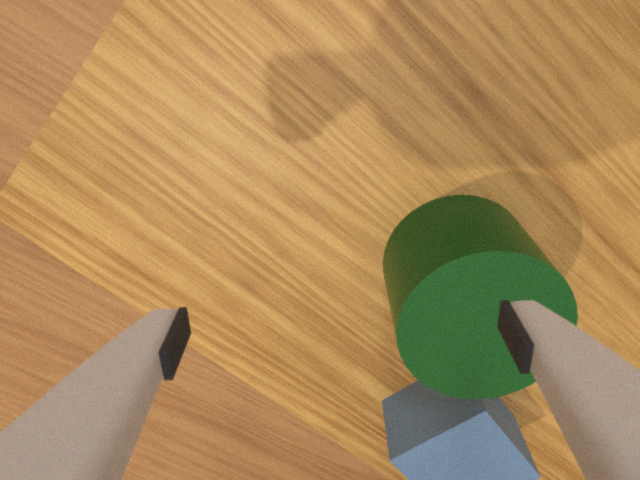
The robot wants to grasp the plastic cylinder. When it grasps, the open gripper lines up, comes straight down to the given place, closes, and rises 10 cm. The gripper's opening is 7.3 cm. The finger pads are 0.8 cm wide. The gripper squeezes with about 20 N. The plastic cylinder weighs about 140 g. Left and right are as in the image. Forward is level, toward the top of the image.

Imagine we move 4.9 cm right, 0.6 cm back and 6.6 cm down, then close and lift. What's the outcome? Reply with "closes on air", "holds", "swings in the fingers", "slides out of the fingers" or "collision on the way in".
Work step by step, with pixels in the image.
Open fingertips: (371, 228) and (579, 223)
Their height above the table: 3.1 cm
Way in: clear.
The fingers overlap it by 2.0 cm from their tips.
They meet a corner or a slope.
That's too steep for friction to hold.
Answer: slides out of the fingers

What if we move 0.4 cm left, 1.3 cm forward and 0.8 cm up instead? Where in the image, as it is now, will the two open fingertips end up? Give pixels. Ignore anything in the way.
(157, 291) and (501, 283)

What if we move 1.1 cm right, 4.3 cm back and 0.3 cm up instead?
(246, 459) and (520, 456)

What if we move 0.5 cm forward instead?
(187, 304) and (501, 297)

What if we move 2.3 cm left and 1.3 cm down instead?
(115, 291) and (395, 284)

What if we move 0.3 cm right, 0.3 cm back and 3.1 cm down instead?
(225, 268) and (475, 262)

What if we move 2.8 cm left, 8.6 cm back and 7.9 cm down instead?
(190, 378) and (354, 375)

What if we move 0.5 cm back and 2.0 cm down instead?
(208, 293) and (474, 287)

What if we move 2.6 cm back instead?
(200, 403) and (483, 399)
